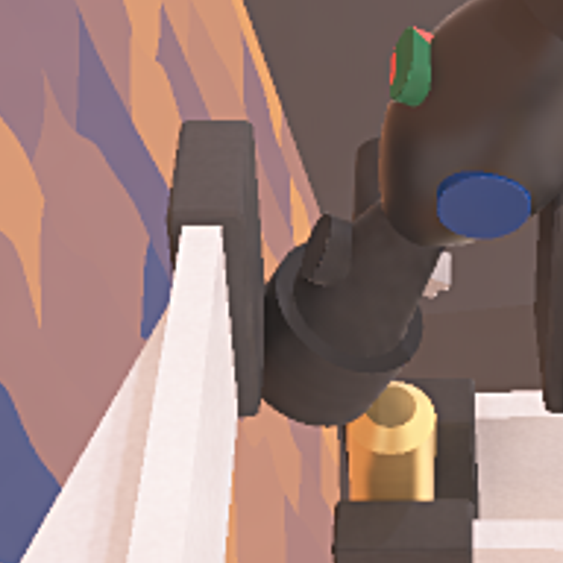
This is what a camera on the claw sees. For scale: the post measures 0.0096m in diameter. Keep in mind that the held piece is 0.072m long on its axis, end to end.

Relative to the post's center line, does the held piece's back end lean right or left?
right

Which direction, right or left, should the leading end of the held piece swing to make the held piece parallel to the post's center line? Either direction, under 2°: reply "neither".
right

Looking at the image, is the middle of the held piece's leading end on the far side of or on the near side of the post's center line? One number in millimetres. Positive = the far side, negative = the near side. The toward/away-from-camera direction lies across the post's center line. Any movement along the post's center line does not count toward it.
3.8

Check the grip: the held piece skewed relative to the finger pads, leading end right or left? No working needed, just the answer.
left

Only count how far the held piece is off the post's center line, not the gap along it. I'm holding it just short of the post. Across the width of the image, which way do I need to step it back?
To the right.

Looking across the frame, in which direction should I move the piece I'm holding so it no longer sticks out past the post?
To the right.

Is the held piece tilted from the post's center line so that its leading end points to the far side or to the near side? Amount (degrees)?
far side, 3.1°

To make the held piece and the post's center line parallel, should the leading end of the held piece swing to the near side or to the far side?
near side
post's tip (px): (390, 406)
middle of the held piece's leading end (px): (307, 361)
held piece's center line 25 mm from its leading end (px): (410, 225)
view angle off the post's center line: 35.9°
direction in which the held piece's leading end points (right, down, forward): [-0.43, 0.58, 0.69]
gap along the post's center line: 3.7 mm
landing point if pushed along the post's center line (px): (308, 382)
